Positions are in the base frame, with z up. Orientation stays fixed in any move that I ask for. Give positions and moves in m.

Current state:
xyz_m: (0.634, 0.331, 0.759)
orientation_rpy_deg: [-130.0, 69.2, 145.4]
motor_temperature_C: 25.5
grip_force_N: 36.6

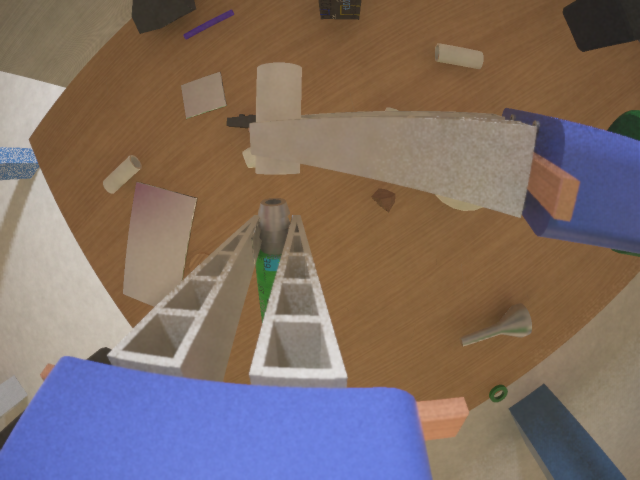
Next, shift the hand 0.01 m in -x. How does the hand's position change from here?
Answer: (-0.010, 0.000, 0.000)
